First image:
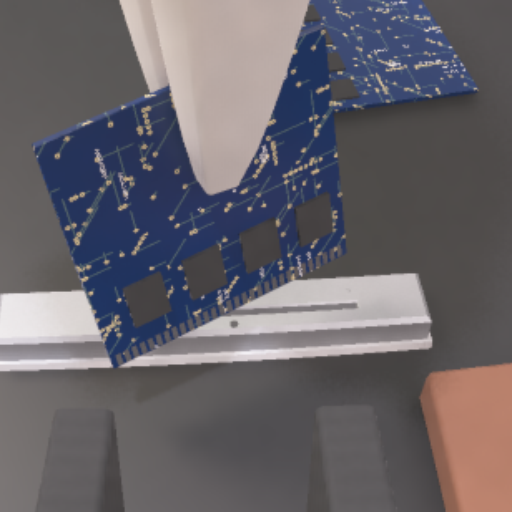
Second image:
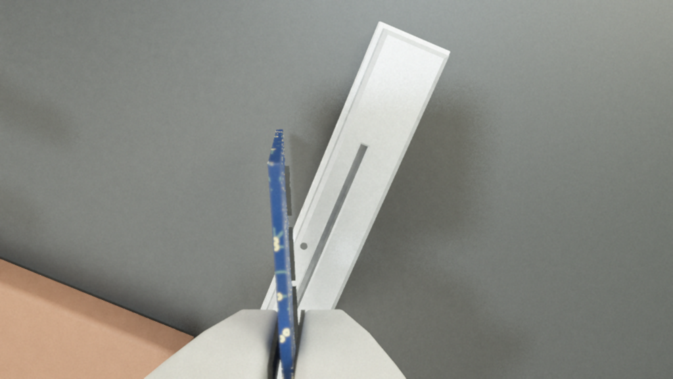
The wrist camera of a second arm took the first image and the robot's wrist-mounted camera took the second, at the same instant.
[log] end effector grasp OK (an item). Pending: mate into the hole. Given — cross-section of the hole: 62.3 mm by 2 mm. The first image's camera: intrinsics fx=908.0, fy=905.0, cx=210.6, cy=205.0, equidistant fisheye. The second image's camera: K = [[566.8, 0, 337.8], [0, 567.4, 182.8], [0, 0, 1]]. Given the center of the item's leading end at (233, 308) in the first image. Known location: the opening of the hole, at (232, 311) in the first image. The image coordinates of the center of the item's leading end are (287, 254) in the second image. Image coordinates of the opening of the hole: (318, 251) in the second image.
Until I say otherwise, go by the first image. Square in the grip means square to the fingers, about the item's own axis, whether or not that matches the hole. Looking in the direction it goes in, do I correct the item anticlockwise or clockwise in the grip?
clockwise
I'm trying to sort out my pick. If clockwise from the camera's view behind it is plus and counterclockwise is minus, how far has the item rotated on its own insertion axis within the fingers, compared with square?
-3°
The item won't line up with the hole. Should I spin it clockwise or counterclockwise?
Spin it 24° clockwise.
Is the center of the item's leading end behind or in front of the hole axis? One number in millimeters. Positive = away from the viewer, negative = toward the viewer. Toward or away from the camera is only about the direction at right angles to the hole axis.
-8
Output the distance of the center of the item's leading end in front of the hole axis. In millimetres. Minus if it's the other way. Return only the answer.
8
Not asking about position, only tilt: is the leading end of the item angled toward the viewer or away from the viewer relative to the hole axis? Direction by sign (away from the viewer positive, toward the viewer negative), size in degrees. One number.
-2
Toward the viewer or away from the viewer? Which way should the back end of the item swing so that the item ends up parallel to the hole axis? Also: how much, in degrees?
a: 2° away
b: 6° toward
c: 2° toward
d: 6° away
c
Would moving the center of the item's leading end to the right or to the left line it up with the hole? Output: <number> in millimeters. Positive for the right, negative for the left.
0
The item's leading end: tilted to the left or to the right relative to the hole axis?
right
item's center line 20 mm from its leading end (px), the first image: (219, 245)
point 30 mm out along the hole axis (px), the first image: (232, 222)
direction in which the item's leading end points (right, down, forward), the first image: [0.16, 0.76, 0.63]
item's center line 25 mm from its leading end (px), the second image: (287, 290)
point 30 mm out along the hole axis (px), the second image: (313, 306)
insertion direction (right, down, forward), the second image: [0.00, -0.28, 0.96]
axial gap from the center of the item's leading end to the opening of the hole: 10 mm
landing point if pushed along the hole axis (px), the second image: (290, 238)
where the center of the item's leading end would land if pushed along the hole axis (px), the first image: (233, 337)
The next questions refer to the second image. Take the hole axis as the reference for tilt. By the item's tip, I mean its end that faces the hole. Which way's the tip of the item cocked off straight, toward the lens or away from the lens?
Away
